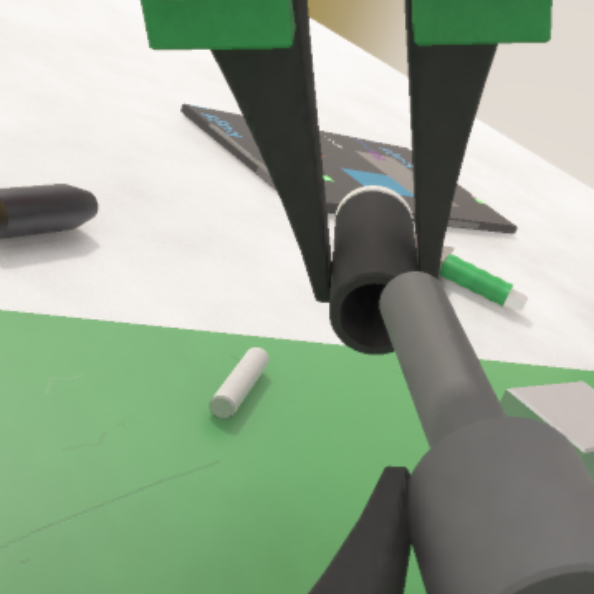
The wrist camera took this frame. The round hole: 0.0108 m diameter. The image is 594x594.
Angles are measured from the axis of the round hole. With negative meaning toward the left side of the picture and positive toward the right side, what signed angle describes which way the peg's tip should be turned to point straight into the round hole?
+9°
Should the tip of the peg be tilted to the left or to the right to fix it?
The tip should be tilted to the right.
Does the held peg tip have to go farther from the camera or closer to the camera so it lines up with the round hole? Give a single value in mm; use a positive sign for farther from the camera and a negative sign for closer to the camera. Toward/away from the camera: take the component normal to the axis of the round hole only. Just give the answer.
+3.1
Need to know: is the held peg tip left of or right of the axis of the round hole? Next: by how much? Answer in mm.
Right, 5.4 mm
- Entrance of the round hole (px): [375, 315]
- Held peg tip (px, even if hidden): [411, 298]
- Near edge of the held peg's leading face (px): [410, 276]
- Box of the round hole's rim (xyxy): [339, 283, 411, 347]
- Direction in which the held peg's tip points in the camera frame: [-0.26, -0.55, 0.80]
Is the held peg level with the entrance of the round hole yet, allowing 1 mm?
Yes
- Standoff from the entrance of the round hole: 0.7 mm
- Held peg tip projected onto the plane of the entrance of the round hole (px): [411, 296]
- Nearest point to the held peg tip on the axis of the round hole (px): [375, 318]
